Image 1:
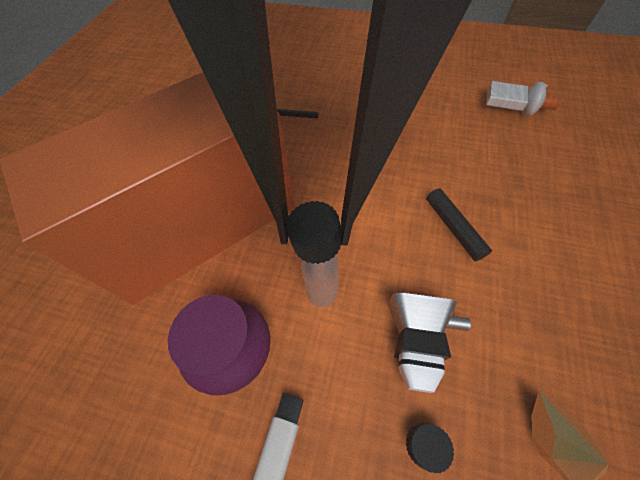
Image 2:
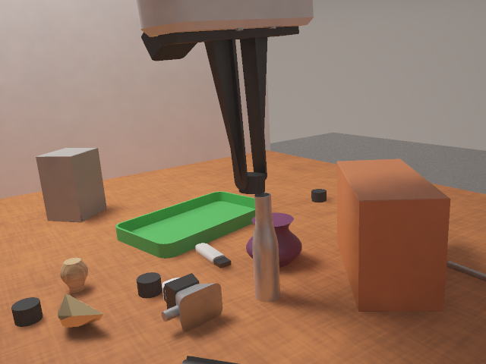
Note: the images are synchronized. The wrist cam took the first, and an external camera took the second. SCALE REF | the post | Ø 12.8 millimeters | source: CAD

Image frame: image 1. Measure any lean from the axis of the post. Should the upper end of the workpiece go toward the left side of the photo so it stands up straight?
No

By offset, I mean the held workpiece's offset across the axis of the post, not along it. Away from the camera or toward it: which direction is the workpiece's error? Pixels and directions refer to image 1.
Toward the camera.

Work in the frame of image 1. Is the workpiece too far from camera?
No

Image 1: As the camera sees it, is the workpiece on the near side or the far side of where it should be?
the near side
